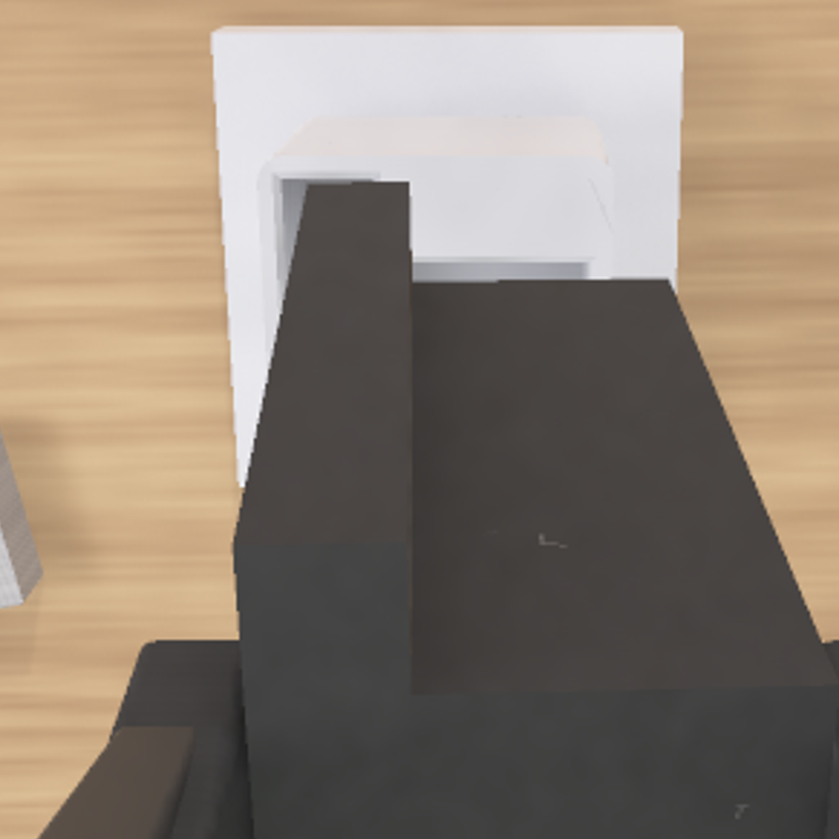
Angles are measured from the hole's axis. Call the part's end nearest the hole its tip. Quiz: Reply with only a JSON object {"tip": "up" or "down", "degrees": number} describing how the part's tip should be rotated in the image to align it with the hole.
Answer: {"tip": "down", "degrees": 5}

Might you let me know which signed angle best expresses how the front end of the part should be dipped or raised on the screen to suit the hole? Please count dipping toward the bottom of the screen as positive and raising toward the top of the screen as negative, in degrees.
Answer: +5°

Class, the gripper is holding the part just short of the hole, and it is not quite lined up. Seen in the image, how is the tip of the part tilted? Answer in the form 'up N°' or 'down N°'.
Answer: up 5°

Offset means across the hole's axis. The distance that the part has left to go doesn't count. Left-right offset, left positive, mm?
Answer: -8 mm

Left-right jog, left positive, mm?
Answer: 8 mm

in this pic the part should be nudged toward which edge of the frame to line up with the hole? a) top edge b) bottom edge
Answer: b

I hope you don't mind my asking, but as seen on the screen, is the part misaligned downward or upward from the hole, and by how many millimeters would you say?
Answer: Upward, 7 mm

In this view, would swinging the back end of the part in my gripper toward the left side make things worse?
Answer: No
